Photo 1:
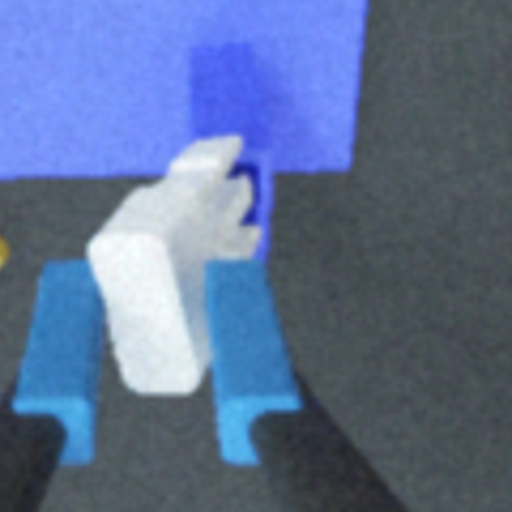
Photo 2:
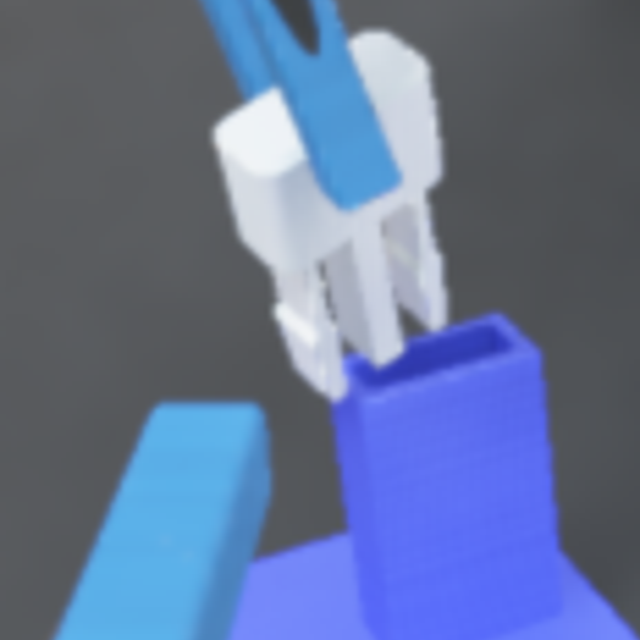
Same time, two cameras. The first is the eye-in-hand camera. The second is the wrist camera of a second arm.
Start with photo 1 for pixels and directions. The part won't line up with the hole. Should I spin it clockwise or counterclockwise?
Spin it 14.7° clockwise.
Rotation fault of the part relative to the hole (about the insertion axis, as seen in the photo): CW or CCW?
CCW
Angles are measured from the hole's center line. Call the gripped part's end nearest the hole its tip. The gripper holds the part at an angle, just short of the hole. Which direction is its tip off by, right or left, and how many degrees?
Right, 18.2 degrees
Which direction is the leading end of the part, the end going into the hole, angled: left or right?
right
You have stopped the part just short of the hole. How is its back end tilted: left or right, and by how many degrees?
Left, 18.2°
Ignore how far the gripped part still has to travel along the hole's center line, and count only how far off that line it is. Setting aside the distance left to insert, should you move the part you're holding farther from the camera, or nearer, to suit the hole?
Farther
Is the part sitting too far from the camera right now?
No
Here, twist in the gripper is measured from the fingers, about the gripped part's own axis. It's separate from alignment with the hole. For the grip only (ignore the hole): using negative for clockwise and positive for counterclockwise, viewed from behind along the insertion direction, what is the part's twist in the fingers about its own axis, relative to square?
13.1°
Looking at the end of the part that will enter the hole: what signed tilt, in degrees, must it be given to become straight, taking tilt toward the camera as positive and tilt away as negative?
11.8°
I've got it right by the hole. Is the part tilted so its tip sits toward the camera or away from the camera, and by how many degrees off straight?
Tip away from the camera, 11.8°
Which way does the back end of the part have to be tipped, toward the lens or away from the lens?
Away from the lens
